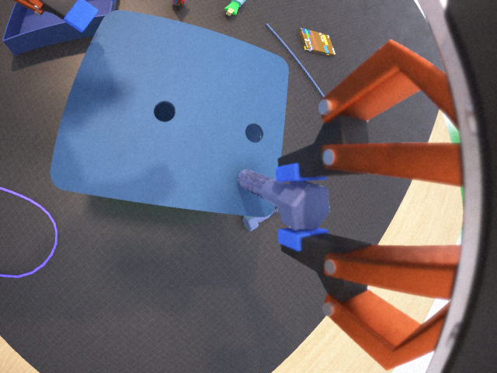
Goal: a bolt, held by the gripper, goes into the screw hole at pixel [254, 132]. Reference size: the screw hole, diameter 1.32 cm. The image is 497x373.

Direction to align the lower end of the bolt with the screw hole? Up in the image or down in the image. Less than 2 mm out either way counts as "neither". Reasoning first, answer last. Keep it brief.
Tip at (246, 178), screw hole at (254, 132)
Gap along the axis ≈ 3.7 mm
Pushed straight in, it lands at (243, 179)
Its miss has a component of 40.7 px down in the image
Scale that way ≈ 1.56 px/mm
Offset = 40.7 / 1.56 = 26.1 mm
=> Up
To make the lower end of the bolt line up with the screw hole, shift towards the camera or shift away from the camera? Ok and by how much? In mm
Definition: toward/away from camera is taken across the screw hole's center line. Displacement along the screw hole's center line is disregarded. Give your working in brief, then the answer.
Tip at (246, 178), screw hole at (254, 132)
Gap along the axis ≈ 3.7 mm
Pushed straight in, it lands at (243, 179)
Its miss has a component of 24.7 px towards the camera
Scale that way ≈ 1.39 px/mm
Offset = 24.7 / 1.39 = 17.8 mm
=> Away, 17.8 mm
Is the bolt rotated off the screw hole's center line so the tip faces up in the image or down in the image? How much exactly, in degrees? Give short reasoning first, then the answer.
Tip at (246, 178)
50 mm back along its center line: (294, 200)
If it were straight, that would be at (295, 173)
The difference has a component of 26.0 px down in the image
At about 2.31 px/mm, that's 26.0 / 2.31 = 11.3 mm
Its rear end leans asin(11.3 / 50) = 13° that way, so its tip points up in the image
=> Up, 13°
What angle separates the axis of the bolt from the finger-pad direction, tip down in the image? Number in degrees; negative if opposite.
-14
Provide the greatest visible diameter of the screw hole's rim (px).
20 px
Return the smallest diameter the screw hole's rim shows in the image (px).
17 px
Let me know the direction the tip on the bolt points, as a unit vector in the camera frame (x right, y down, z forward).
[-0.43, -0.22, 0.88]
